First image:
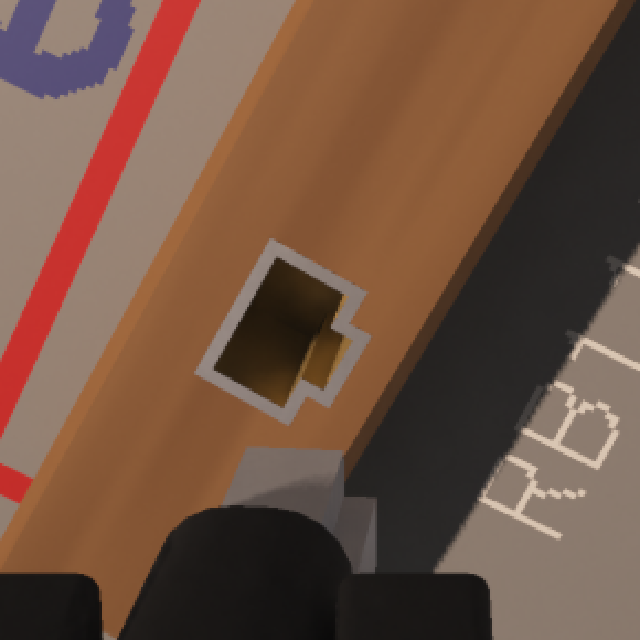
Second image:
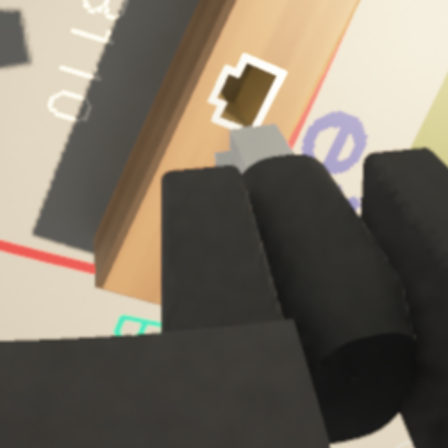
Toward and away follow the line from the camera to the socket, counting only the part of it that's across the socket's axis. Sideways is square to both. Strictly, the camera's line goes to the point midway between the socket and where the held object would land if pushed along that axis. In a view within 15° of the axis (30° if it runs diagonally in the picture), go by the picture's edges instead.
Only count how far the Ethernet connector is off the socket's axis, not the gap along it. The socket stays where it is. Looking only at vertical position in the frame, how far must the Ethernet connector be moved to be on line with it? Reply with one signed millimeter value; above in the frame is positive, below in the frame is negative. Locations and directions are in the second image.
-0.8 mm
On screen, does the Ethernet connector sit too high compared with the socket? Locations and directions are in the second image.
Yes
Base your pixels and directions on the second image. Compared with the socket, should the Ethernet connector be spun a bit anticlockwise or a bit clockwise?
clockwise
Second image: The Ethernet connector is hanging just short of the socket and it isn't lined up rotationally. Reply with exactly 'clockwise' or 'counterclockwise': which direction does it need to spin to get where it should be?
clockwise
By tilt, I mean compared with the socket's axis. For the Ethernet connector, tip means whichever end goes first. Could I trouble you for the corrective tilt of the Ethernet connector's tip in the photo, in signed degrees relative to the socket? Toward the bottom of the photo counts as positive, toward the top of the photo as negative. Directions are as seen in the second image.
+2°
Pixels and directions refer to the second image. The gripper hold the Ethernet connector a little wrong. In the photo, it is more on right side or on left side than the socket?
Left side
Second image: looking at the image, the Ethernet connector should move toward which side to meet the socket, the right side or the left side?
the right side
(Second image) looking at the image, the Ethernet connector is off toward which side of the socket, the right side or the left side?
the left side
